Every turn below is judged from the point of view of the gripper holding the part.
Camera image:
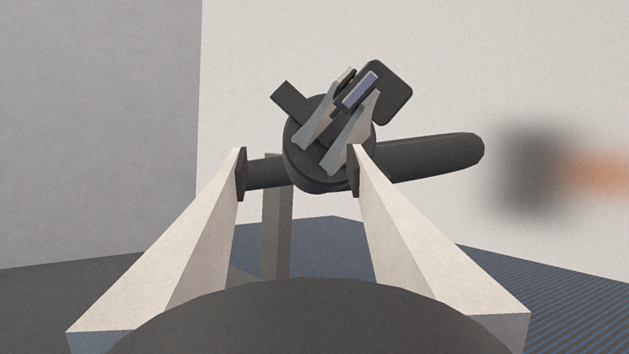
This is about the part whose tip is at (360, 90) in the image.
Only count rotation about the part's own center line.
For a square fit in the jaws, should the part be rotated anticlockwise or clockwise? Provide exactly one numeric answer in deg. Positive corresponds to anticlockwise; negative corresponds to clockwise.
0

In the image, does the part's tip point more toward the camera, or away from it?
toward

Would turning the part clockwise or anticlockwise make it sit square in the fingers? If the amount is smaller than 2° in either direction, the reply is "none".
none
